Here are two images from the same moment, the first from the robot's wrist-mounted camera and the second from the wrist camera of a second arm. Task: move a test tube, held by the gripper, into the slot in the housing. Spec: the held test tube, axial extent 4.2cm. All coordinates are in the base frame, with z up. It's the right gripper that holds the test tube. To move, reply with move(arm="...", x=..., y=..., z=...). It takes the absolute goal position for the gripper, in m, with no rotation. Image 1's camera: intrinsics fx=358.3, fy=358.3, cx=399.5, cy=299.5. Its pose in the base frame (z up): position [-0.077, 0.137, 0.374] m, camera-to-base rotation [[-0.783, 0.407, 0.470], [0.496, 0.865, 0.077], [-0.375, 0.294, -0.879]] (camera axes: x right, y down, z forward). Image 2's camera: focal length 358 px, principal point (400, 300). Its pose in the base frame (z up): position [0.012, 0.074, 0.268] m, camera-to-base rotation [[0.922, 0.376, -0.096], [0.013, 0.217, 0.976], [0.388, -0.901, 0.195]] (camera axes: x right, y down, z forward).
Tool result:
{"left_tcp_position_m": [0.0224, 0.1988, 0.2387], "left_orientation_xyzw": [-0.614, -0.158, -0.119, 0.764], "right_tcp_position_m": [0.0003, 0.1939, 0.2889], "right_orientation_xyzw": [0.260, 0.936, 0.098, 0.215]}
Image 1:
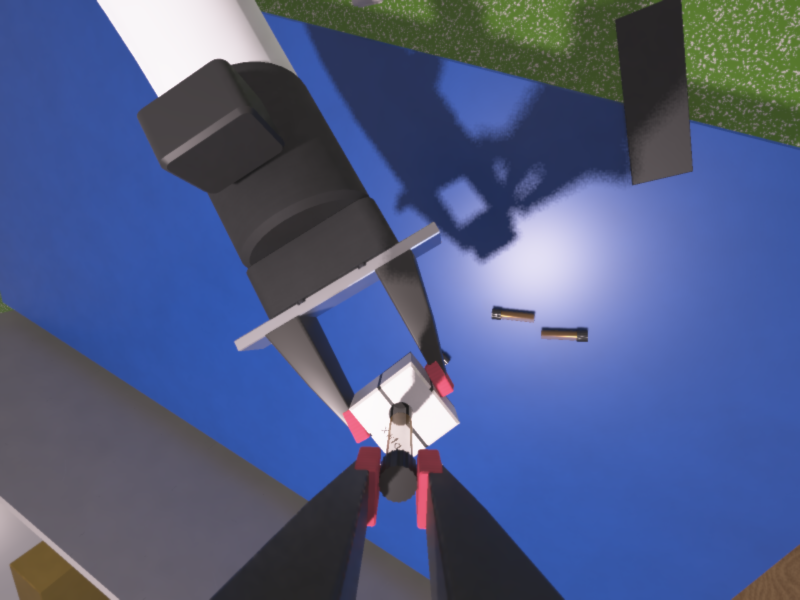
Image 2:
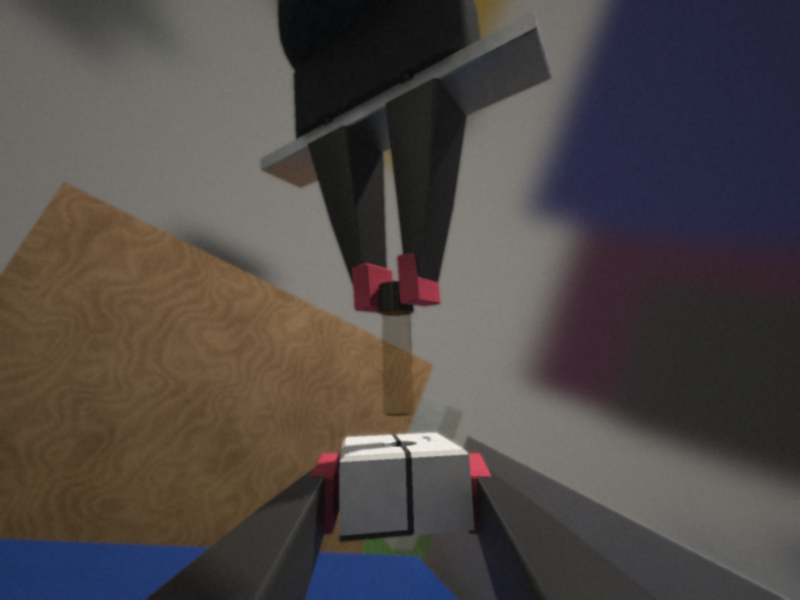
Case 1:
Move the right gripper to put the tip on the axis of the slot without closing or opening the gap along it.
move(arm="right", x=0.0004, y=0.1938, z=0.2889)
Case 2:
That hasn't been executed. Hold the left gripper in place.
move(arm="left", x=0.0224, y=0.1988, z=0.2387)
